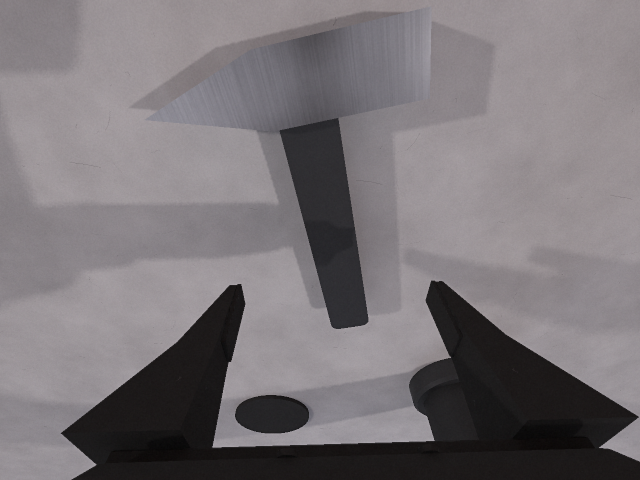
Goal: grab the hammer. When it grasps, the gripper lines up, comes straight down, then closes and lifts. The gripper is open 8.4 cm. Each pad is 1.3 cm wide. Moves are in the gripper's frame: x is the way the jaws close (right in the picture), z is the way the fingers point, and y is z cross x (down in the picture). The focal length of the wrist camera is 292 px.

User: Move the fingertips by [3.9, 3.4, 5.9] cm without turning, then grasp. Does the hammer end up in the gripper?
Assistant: No.
